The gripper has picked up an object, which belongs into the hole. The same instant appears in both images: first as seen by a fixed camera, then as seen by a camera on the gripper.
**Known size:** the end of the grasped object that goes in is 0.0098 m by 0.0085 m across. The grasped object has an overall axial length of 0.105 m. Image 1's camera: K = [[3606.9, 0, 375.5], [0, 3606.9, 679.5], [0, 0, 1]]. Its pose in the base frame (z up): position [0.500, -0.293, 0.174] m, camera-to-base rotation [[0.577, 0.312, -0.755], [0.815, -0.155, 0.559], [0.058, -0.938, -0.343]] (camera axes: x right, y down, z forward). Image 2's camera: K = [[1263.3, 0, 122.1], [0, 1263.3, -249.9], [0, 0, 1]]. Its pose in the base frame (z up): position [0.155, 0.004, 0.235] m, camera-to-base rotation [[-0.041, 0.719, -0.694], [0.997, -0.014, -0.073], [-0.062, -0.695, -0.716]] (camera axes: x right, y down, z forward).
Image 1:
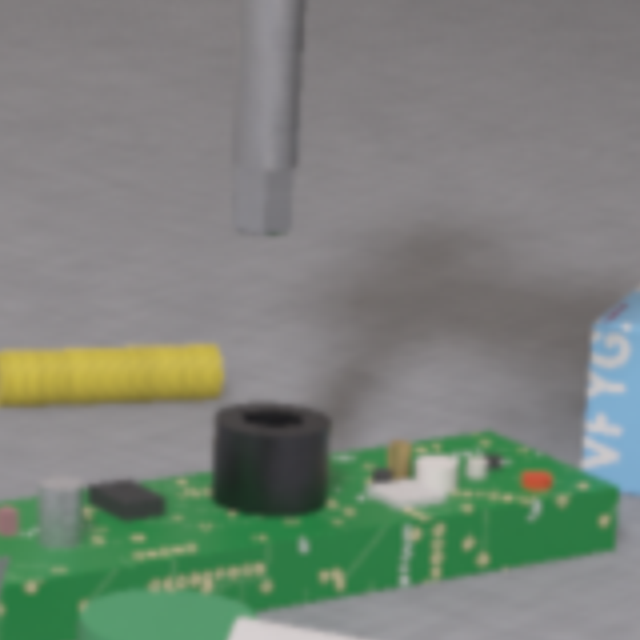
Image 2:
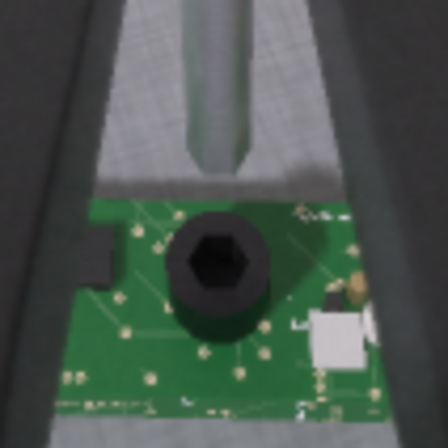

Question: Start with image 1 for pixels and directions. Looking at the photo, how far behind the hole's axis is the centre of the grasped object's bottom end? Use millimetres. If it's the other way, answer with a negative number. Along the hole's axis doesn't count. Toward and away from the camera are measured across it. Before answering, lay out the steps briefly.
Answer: Image 1: bottom at (261, 230), hole at (272, 418)
Image 2: bottom at (218, 150), hole at (218, 262)
Let g be the gap along the axis, d the offset away from image 1's camera, and s the offset to the right in image 1
s ≈ -3.1 mm
In image 1 it looks 27.9 mm out along the axis: 0.96 g + 0.28 d = 27.9
In image 2 it looks 16.0 mm out along the axis: 0.38 g + 0.76 d - 0.53 s = 16.0
Solving: g = 27.6 mm, d = 5.1 mm
Answer: 5.1
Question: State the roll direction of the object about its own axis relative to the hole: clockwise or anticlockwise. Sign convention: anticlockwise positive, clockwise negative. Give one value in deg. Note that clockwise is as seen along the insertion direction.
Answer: 0
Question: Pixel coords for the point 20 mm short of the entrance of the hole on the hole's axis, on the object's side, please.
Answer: (279, 289)
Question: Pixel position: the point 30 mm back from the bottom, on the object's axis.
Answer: (270, 28)
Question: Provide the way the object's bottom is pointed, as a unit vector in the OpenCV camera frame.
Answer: [-0.06, 0.94, 0.34]
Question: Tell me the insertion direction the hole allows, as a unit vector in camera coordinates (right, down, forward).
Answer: [-0.06, 0.94, 0.34]
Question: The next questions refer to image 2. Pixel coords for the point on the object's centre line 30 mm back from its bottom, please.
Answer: (217, 48)
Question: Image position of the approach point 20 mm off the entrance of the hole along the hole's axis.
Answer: (217, 210)
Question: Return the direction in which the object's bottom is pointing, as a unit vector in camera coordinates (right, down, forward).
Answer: [0.06, 0.70, 0.72]
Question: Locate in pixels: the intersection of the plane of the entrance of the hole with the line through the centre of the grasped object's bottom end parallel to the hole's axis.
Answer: (219, 226)
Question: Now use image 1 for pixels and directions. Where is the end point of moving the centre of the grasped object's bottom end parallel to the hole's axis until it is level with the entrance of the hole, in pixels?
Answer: (252, 408)
